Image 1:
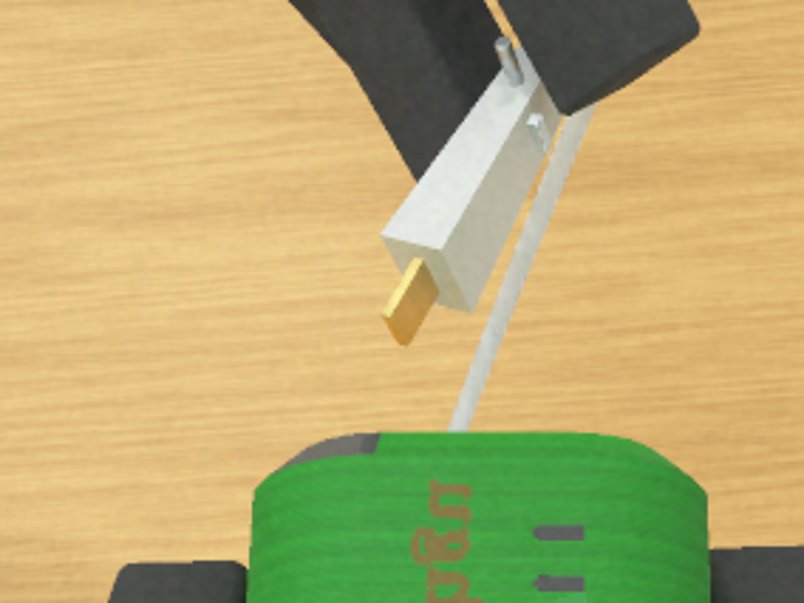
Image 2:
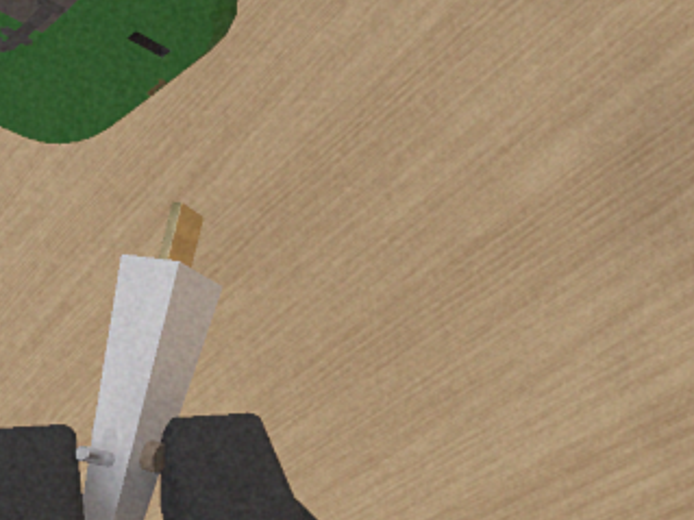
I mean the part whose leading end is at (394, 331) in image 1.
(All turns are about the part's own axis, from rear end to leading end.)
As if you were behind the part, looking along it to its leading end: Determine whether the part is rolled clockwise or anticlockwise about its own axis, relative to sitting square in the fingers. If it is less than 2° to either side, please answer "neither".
Anticlockwise
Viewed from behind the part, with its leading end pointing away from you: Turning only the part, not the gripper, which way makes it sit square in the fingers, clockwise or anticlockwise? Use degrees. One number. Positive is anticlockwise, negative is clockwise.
-35
